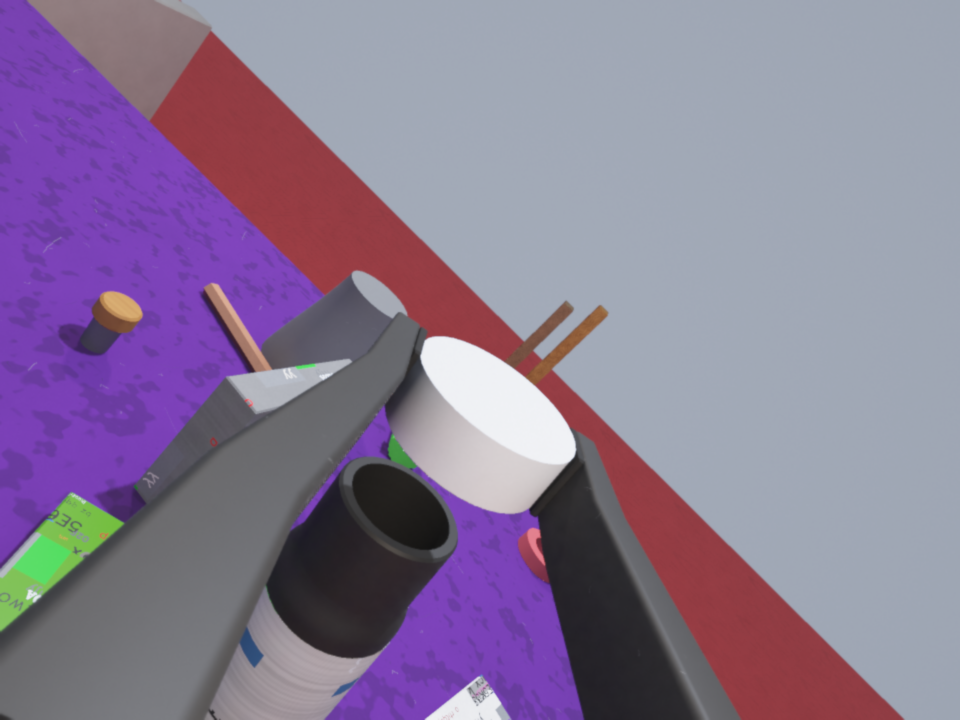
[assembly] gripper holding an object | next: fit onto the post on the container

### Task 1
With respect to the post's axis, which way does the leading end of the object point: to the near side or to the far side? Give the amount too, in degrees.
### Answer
1 degree to the far side
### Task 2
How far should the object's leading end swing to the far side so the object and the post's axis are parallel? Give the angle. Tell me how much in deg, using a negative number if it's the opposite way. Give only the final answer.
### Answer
-1
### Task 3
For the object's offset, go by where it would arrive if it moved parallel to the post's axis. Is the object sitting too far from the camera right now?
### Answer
No
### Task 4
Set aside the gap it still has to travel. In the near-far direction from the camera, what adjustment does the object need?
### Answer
Move it farther from the camera.
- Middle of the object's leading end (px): [462, 445]
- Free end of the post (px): [402, 504]
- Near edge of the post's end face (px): [376, 536]
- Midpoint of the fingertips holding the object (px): [478, 407]
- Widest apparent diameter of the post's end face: 134 px
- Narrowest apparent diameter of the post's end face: 74 px
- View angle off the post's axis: 58 degrees
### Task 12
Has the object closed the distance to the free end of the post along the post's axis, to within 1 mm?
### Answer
No
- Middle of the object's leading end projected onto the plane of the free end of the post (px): [392, 533]
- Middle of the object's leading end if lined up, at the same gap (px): [467, 421]
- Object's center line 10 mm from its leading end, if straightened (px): [490, 409]
